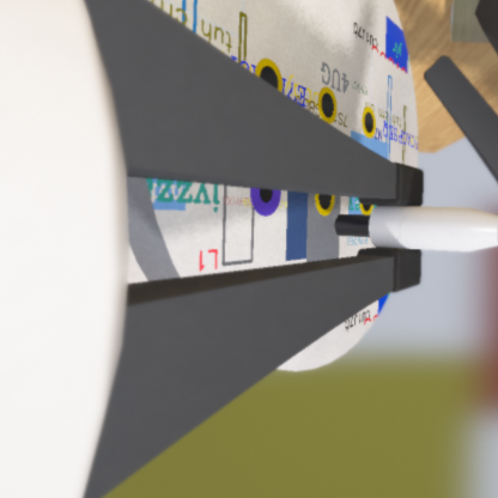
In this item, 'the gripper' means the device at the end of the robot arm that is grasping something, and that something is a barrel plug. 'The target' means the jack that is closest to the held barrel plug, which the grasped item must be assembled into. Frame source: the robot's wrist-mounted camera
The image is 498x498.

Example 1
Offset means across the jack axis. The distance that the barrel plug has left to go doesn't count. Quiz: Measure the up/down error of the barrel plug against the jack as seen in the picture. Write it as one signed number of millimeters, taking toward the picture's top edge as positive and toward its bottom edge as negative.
-6.7 mm

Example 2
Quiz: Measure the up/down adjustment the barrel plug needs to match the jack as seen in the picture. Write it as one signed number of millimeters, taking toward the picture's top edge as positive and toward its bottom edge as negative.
+6.7 mm
